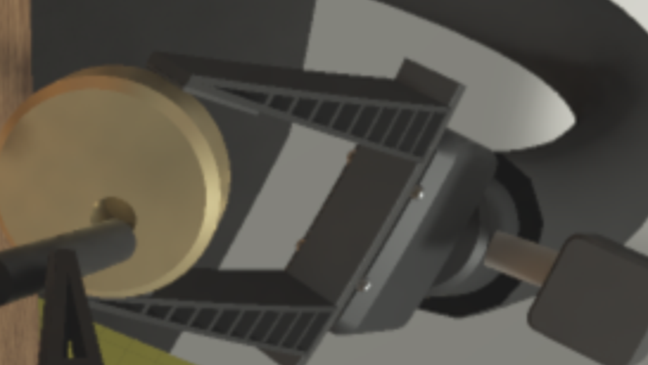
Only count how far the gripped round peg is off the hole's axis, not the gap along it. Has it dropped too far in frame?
No
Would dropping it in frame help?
Yes
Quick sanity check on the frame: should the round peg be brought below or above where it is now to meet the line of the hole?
Below
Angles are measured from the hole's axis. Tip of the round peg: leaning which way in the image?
Right
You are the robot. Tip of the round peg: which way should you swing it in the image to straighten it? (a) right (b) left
b
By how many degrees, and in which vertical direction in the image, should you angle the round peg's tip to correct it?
8.0° up
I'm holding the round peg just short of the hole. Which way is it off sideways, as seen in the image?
Right.
